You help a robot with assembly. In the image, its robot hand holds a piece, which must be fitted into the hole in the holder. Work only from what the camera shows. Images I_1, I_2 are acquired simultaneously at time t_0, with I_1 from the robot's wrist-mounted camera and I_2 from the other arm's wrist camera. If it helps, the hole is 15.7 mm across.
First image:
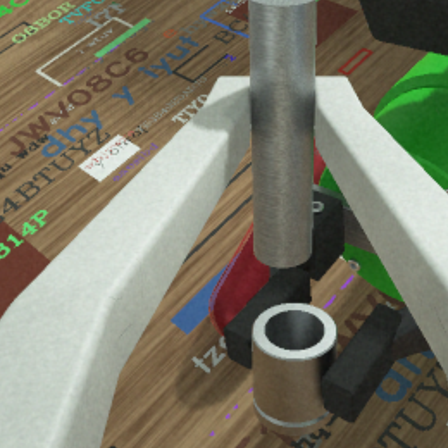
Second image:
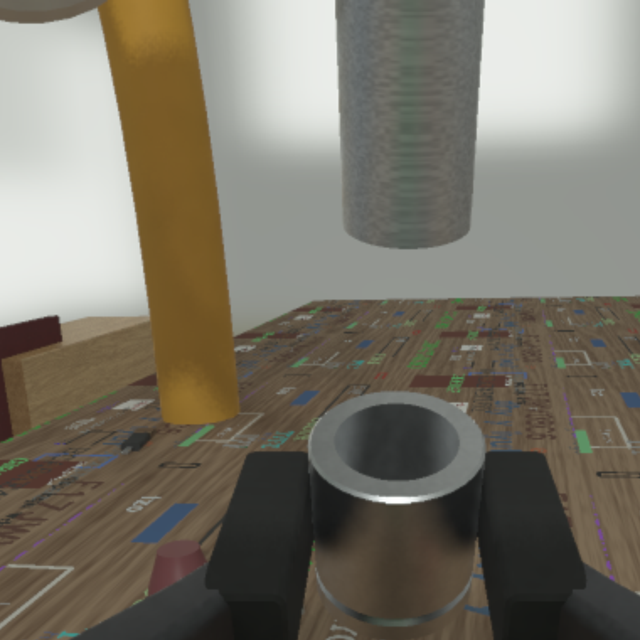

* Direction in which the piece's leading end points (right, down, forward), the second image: [0.00, 0.82, 0.57]
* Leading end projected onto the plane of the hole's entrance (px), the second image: [402, 418]
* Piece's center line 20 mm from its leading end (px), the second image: [409, 21]

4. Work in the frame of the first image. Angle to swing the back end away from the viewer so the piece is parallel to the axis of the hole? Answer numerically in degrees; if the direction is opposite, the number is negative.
1
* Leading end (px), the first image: [282, 250]

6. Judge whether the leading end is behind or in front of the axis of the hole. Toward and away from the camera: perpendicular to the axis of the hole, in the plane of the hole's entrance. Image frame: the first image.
In front
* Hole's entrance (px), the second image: [397, 439]
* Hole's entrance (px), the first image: [294, 329]
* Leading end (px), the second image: [406, 223]
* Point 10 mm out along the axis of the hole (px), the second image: [398, 372]
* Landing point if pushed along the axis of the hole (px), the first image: [282, 338]

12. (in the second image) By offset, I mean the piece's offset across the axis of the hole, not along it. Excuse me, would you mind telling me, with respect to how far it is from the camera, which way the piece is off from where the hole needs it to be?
Too far from the camera

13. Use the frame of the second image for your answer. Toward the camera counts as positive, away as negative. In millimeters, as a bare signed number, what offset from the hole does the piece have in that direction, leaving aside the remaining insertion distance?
-4.4
